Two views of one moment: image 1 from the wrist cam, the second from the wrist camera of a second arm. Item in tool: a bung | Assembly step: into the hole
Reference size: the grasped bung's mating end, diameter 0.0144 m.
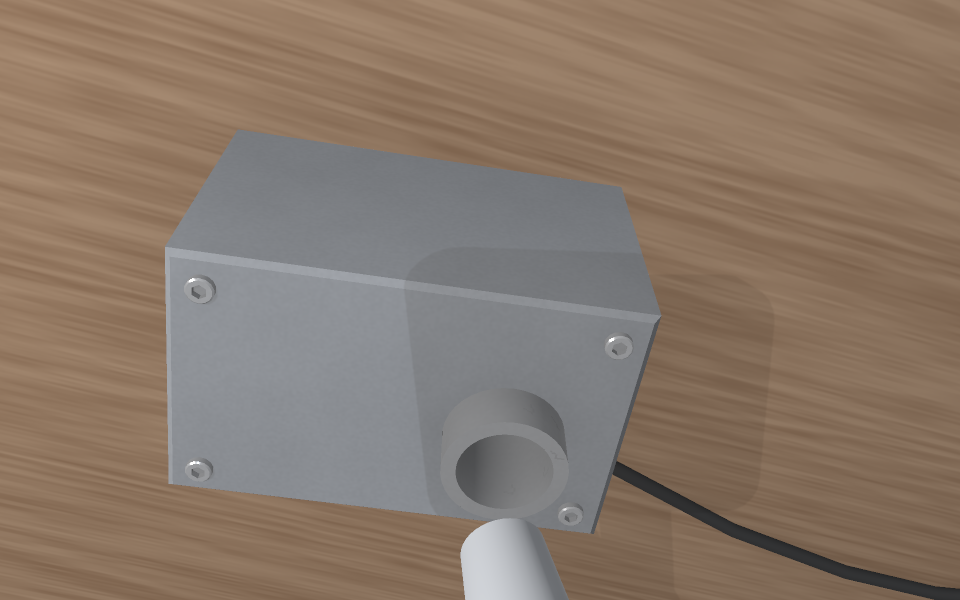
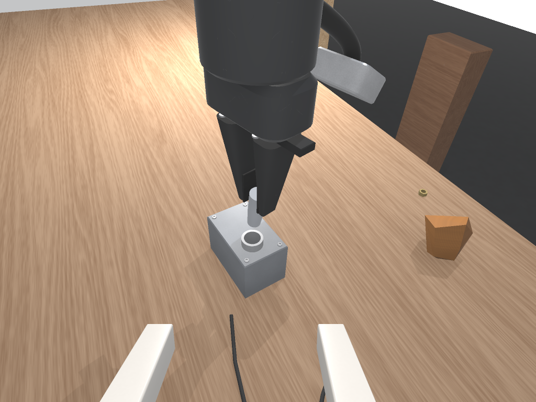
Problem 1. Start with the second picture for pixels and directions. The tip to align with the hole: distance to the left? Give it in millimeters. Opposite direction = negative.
1.4
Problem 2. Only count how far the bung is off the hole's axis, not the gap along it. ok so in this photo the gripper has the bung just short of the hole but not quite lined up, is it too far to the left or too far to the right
too far to the right
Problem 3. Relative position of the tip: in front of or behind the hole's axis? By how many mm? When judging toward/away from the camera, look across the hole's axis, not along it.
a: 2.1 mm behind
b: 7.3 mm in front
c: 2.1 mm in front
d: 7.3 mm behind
a
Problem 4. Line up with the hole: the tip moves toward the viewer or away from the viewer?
toward
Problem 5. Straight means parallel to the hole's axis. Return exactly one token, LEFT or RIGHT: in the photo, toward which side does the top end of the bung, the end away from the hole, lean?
RIGHT
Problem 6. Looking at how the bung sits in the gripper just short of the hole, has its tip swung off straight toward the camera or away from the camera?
Its tip has swung 8.0° away from the camera.
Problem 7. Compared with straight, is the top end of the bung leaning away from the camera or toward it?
Toward
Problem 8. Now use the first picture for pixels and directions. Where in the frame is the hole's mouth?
(504, 472)
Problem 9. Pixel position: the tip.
(502, 549)
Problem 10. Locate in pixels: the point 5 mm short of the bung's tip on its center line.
(509, 577)
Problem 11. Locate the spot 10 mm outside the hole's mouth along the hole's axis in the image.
(505, 519)
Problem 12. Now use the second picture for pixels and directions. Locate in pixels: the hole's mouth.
(252, 237)
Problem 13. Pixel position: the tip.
(253, 222)
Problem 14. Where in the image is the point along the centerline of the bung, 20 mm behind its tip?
(256, 207)
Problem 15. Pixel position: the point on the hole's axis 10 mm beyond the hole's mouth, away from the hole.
(252, 230)
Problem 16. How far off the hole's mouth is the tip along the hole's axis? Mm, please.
18.3 mm
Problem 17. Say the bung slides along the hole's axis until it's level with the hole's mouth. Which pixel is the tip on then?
(253, 236)
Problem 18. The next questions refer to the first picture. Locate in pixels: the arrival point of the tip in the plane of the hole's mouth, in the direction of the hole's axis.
(500, 460)
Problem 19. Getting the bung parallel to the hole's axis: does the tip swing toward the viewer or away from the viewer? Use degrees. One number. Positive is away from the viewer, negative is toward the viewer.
1.1
